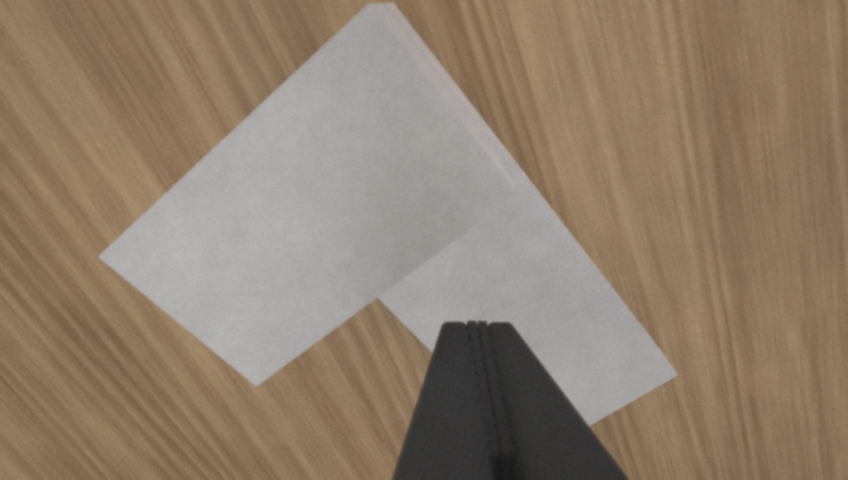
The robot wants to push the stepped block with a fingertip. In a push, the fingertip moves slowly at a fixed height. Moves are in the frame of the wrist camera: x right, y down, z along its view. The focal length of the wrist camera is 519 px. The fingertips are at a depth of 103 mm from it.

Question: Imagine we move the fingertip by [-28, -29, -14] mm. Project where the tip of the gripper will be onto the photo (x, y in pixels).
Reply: [316, 206]

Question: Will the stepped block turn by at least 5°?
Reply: No

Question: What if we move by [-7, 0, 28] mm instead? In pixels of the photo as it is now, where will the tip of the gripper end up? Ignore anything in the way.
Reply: [436, 331]

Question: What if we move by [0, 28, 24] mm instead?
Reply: [464, 448]

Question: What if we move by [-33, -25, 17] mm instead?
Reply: [323, 230]

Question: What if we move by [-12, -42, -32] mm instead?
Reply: [410, 103]

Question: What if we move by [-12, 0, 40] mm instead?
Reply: [417, 323]

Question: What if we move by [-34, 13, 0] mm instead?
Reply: [302, 421]

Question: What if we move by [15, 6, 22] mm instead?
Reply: [527, 359]
